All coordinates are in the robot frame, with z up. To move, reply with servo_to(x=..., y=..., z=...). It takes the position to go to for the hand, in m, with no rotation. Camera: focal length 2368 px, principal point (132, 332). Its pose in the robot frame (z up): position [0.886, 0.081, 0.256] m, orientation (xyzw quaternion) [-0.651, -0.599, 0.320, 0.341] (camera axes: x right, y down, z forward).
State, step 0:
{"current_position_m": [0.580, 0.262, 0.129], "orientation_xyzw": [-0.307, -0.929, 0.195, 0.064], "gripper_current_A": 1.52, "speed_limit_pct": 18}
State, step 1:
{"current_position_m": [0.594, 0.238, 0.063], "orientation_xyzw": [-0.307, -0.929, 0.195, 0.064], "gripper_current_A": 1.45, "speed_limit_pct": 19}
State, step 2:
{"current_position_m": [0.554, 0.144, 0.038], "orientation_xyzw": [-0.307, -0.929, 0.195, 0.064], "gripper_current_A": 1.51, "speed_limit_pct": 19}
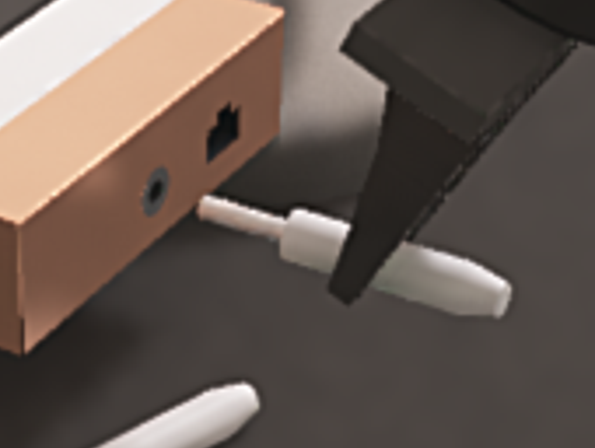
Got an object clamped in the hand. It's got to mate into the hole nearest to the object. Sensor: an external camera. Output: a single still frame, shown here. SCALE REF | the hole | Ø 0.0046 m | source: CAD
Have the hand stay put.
servo_to(x=0.554, y=0.144, z=0.038)
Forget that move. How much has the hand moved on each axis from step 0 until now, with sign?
[-0.026, -0.118, -0.091]
